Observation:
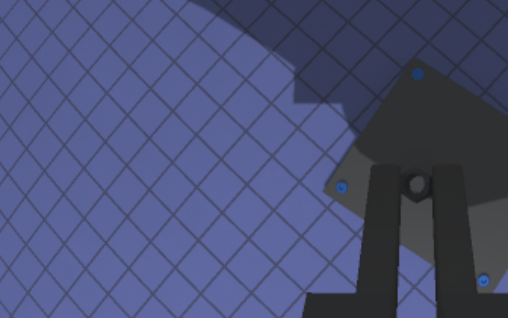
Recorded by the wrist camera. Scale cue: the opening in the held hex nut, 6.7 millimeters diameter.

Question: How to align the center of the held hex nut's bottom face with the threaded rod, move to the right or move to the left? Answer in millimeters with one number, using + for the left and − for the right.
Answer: 0.3
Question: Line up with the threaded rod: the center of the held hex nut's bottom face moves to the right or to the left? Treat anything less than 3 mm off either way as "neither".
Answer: neither
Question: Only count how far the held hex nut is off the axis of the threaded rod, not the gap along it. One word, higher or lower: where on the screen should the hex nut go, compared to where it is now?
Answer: higher
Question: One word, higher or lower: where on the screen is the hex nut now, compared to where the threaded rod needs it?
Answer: lower
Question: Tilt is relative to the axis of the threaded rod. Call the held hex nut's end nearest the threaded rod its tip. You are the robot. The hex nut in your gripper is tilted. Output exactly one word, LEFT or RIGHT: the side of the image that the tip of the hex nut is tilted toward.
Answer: RIGHT
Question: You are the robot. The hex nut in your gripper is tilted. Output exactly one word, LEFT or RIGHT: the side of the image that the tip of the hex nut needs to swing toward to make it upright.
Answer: LEFT
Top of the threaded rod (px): (418, 182)
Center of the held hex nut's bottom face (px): (419, 186)
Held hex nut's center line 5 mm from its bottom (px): (414, 183)
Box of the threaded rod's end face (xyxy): [409, 174, 426, 191]
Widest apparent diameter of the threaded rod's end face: 16 px
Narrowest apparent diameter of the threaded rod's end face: 16 px
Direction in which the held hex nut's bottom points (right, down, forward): [0.30, 0.17, 0.94]
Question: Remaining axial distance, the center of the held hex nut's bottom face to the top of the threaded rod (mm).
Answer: Hard to tell from nearly end-on: about 7 to 31 mm. A side view would help.
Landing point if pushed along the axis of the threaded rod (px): (418, 191)
